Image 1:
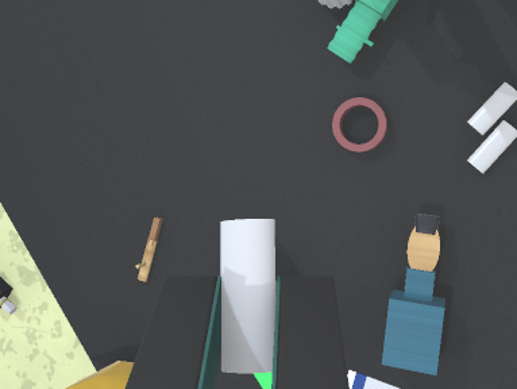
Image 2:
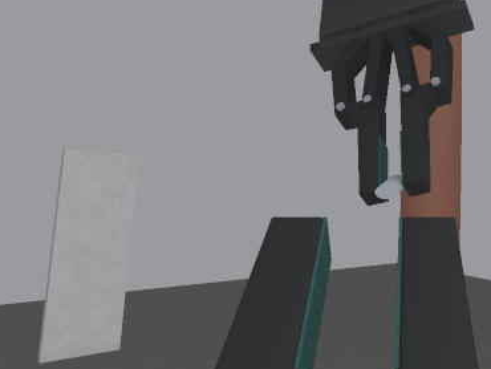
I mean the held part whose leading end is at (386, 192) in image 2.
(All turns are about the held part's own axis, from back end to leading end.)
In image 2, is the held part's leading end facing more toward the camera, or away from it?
Toward
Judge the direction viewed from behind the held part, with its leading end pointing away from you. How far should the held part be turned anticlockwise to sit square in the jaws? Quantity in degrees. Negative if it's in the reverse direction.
-15
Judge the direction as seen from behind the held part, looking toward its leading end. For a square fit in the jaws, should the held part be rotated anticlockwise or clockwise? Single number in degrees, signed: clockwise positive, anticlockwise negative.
+15
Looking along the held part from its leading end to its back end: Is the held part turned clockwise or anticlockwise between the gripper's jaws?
Clockwise
